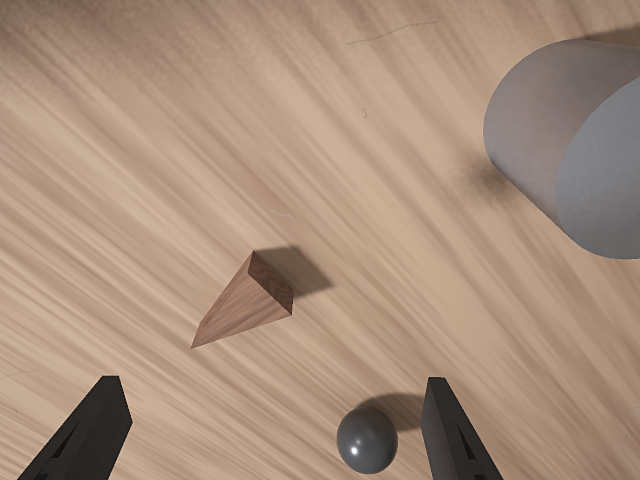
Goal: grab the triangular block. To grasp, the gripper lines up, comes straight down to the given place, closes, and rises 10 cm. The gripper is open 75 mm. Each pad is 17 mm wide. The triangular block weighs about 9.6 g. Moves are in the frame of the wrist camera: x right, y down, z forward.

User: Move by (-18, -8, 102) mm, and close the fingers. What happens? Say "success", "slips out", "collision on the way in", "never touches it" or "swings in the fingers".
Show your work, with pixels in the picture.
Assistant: Open fingertips: (183, 305) and (337, 306)
Their height above the table: 10 mm
Way in: clear.
The fingers overlap it by 10 mm from their tips.
Width at the pads: 39 mm
Once gripped, the pads press on it head-on.
Weight: about 9.6 g
Center of mass: (245, 300), 4 mm horizontally from the middle of where it's gripped
The pads can hold that.
Answer: success

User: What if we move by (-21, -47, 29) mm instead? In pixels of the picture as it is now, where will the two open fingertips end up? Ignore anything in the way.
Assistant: (102, 217) and (337, 219)

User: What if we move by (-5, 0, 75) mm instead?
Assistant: (193, 334) and (369, 335)

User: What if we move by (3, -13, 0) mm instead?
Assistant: (139, 346) and (437, 348)
